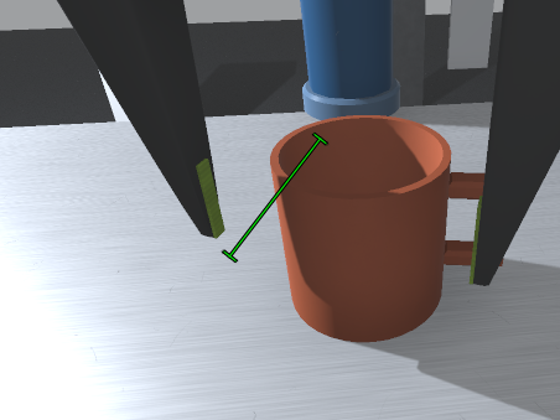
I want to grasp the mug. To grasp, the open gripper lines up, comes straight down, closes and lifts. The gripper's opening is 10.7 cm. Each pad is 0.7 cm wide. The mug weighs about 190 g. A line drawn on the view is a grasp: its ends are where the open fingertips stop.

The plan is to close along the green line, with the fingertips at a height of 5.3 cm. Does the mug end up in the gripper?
No.
